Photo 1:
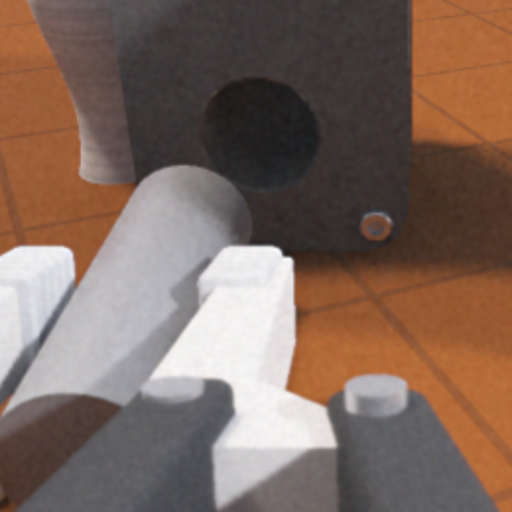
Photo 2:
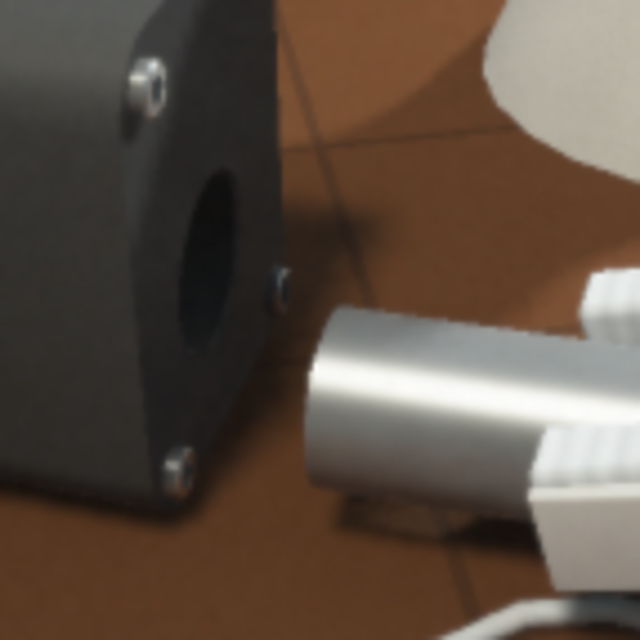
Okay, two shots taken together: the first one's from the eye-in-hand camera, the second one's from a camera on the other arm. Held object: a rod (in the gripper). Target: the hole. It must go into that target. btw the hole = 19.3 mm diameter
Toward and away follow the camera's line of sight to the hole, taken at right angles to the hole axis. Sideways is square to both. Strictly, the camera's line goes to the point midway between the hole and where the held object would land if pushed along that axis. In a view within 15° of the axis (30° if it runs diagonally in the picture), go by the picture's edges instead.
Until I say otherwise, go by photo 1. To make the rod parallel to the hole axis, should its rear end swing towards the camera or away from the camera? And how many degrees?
0 degrees

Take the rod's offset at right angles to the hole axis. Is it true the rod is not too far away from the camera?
No

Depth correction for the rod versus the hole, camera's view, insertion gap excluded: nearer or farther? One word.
nearer

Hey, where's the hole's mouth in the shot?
(259, 136)

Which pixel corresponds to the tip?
(190, 222)

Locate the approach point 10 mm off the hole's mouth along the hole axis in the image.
(250, 160)

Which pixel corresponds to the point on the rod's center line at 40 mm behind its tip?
(122, 374)

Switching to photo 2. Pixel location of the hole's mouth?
(212, 263)

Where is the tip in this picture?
(330, 397)

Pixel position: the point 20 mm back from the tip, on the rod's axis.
(522, 426)

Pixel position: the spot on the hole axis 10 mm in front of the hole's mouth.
(302, 277)

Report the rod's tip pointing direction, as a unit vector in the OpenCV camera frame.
[-0.97, -0.11, 0.20]

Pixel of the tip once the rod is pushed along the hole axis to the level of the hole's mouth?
(188, 374)

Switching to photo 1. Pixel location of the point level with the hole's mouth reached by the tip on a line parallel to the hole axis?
(208, 181)
